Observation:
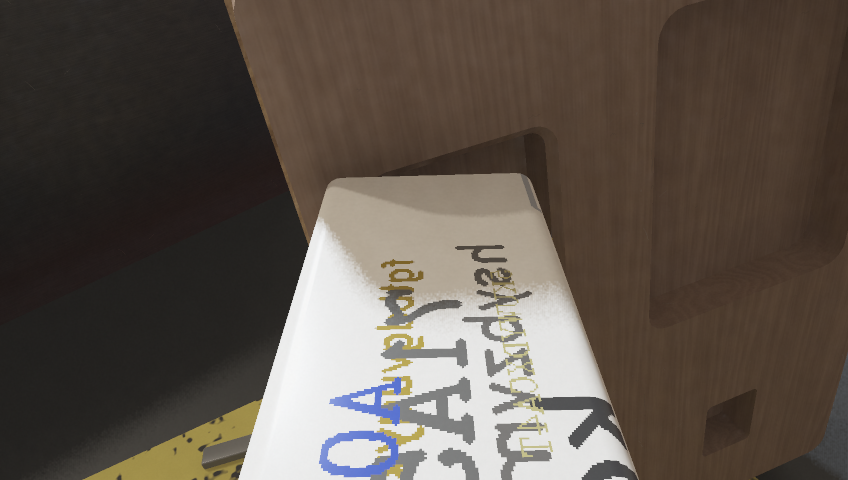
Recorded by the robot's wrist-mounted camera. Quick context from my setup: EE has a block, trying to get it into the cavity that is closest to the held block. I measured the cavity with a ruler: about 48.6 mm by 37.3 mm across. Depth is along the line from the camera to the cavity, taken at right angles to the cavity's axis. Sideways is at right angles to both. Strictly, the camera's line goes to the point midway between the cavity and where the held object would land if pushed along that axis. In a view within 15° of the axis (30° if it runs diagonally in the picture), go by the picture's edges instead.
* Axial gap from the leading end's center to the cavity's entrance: 9.0 mm
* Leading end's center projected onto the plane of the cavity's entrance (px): [417, 263]
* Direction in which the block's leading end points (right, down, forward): [0.00, -0.54, 0.84]

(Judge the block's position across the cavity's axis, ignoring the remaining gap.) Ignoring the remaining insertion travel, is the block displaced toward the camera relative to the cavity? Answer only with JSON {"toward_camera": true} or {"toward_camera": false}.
{"toward_camera": true}

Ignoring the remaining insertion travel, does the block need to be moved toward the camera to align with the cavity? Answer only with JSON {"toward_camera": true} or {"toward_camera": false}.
{"toward_camera": false}

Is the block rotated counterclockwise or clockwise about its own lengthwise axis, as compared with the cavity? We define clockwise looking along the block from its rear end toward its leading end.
Clockwise
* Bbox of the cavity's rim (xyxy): [371, 131, 561, 370]
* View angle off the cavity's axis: 38 degrees
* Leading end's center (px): [431, 285]
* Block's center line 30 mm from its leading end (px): [434, 405]

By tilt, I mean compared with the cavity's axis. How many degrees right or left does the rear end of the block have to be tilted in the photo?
17° right.

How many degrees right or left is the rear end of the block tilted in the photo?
17° left.
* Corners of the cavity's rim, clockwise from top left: [371, 186], [548, 131], [561, 317], [418, 370]
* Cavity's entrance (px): [478, 260]
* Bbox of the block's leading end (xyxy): [323, 172, 533, 375]
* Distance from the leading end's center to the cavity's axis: 13.9 mm
